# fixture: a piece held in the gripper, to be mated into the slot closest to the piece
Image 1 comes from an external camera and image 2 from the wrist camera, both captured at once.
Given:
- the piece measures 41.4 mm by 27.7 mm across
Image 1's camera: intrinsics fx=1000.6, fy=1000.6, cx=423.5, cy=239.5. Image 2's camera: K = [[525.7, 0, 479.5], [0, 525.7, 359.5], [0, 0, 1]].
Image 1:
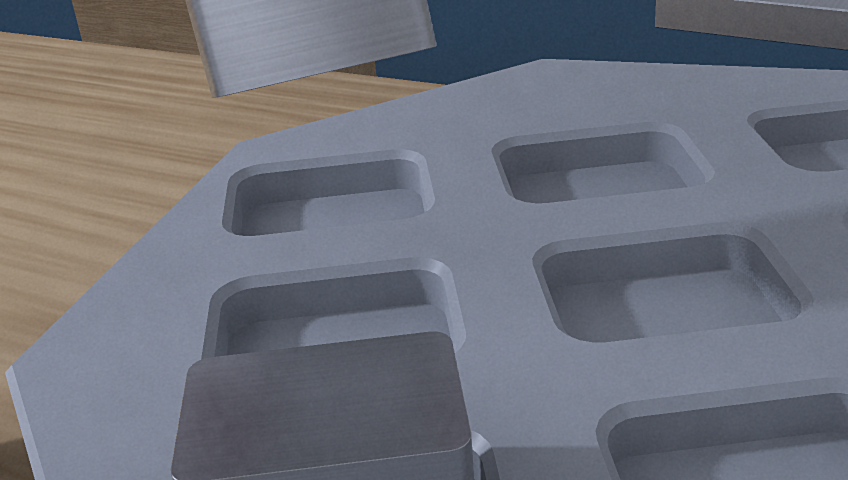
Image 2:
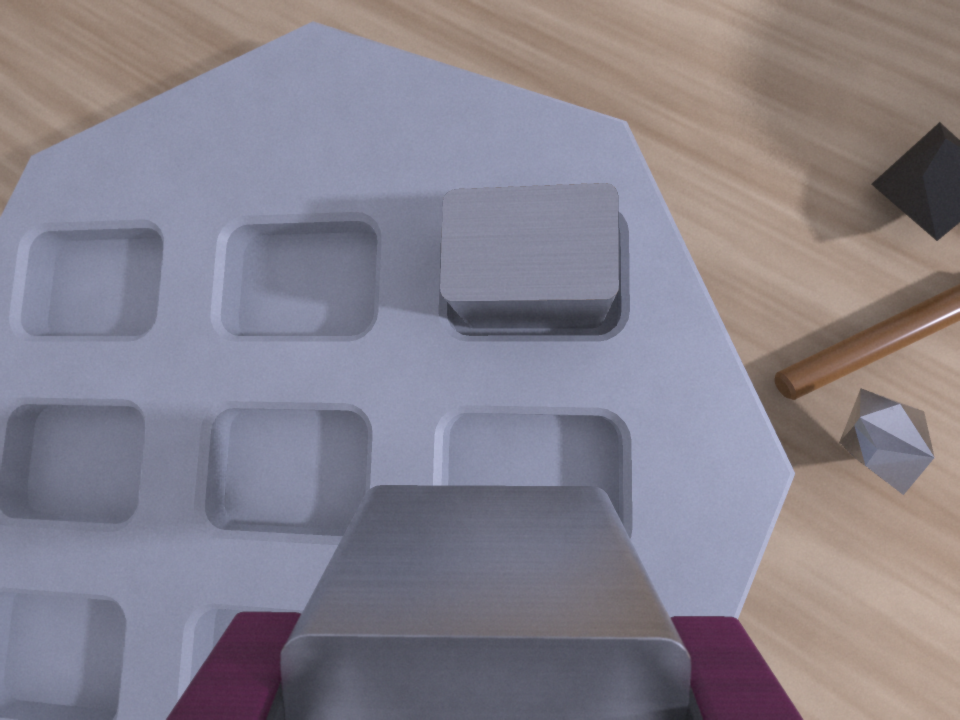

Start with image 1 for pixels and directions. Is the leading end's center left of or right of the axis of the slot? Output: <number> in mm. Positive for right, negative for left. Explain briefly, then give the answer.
Leading end at [326, 68], slot at [332, 316]
Gap along the axis ≈ 50.7 mm
Pushed straight in, it lands at [355, 290]
Its miss has a component of 25.9 px right
Scale that way ≈ 4.74 px/mm
Offset = 25.9 / 4.74 = 5.5 mm
Final answer: 5.5

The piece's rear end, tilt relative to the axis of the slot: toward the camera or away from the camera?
away

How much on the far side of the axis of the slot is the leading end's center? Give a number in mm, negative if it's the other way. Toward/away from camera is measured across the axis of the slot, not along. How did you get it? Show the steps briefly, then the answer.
Leading end at [326, 68], slot at [332, 316]
Gap along the axis ≈ 50.7 mm
Pushed straight in, it lands at [355, 290]
Its miss has a component of 22.5 px away from the camera
Scale that way ≈ 2.64 px/mm
Offset = 22.5 / 2.64 = 8.5 mm
Final answer: 8.5
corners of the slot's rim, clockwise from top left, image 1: [221, 283], [439, 258], [460, 353], [207, 383]
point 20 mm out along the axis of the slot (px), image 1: [320, 233]
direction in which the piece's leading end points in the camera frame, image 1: [0.22, 0.95, 0.23]
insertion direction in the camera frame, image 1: [0.07, 0.86, 0.51]
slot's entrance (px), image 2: [529, 480]
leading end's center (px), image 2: [486, 561]
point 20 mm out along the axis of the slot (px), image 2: [526, 489]
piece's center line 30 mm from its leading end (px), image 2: [484, 707]
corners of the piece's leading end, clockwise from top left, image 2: [362, 484], [611, 486], [604, 634], [369, 631]
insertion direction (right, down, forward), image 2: [0.14, 0.12, 0.98]
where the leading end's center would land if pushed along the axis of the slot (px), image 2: [510, 512]
